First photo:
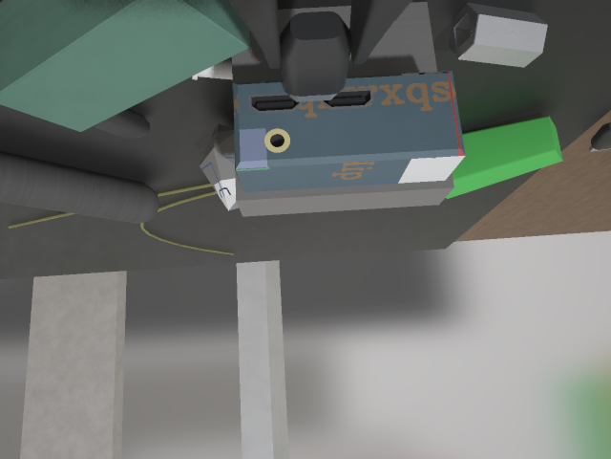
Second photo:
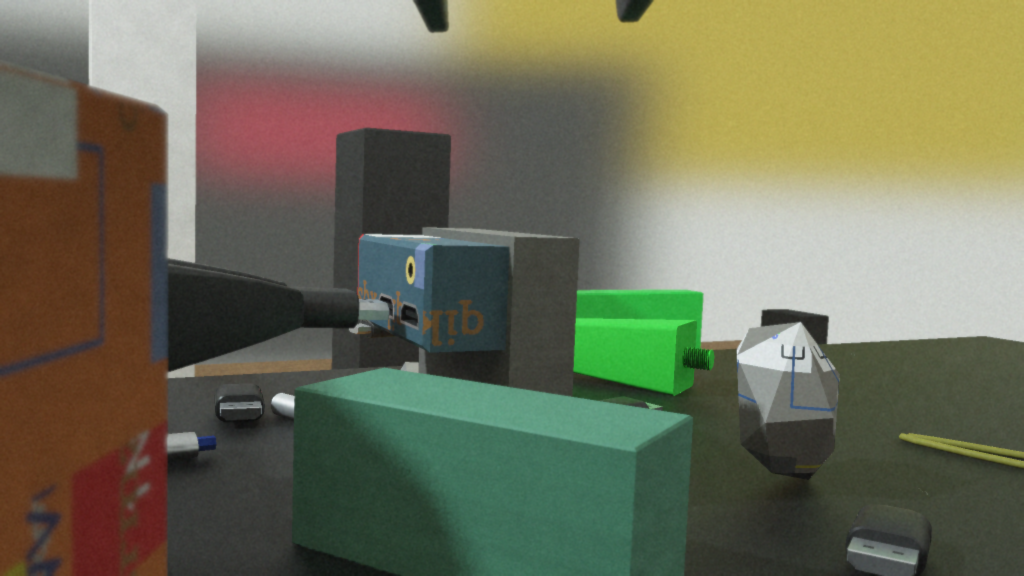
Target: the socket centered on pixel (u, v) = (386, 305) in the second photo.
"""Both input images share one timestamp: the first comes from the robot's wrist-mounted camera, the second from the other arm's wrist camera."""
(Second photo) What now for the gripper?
Tilt the held HDMI connector's rear end 2 deg toward the bottom of the picture, pivoting on its tip. Move the held HDMI connector 1.1 mm toward the top of the picture and 10.3 mm further from the camera. Then slide it straight in.
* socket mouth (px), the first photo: [347, 98]
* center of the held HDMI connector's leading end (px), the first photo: [313, 94]
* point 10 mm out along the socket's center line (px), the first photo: [350, 81]
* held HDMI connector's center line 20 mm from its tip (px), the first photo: [315, 58]
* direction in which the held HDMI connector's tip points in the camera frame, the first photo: [0.00, 0.22, 0.98]
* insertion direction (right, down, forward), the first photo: [0.00, 0.26, 0.97]
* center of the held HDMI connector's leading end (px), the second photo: [382, 309]
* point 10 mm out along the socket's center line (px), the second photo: [353, 305]
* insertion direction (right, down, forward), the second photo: [0.90, 0.00, 0.43]
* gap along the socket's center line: 4.3 mm
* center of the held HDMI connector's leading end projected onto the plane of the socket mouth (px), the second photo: [396, 308]
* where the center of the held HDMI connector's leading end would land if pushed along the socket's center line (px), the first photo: [313, 101]
